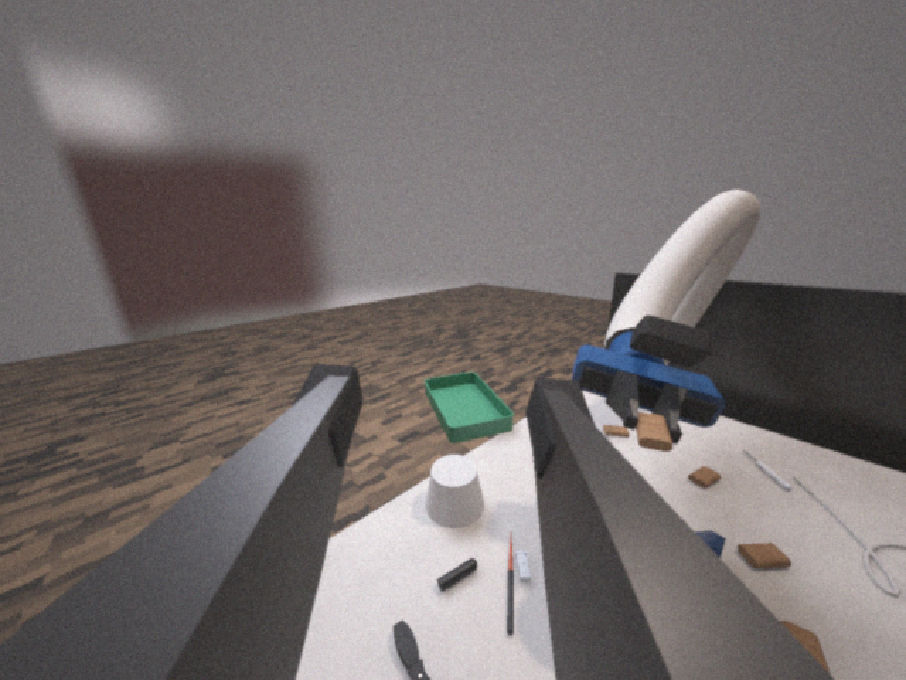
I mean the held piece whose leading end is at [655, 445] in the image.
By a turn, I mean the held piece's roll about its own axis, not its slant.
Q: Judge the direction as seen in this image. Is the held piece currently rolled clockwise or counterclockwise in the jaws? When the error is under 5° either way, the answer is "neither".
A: Counterclockwise
